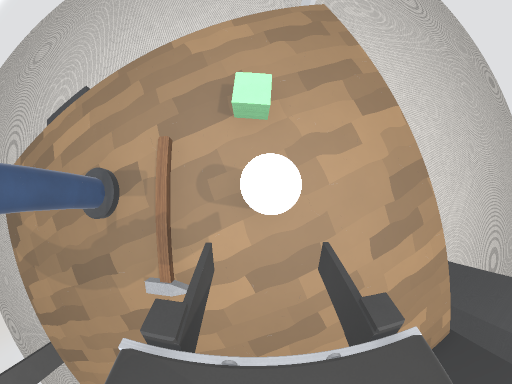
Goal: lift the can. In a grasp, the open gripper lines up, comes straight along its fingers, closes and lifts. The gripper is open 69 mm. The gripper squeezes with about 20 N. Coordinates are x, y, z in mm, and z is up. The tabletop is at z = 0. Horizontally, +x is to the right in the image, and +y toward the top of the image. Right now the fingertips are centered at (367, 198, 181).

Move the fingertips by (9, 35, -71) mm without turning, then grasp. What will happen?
It's held firmly, and lifts cleanly.

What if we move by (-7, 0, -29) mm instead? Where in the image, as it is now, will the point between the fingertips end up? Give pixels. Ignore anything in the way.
(255, 248)

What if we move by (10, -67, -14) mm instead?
(277, 331)
